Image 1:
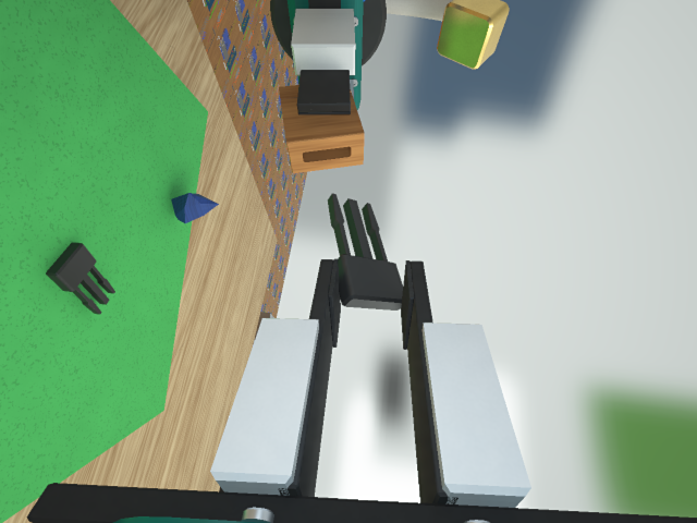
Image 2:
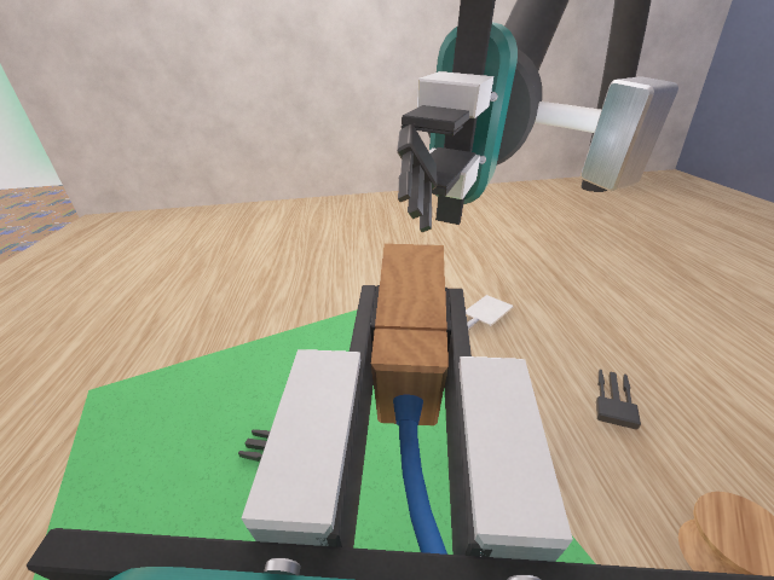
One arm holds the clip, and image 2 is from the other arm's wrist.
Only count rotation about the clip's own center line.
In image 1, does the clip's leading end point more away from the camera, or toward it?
away
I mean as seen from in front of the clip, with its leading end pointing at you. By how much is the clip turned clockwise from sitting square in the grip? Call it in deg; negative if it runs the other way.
-33
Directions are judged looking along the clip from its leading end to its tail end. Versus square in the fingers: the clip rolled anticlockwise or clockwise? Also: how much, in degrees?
anticlockwise, 33°
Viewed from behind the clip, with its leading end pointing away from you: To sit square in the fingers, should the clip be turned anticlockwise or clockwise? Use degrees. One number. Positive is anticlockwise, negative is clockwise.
33
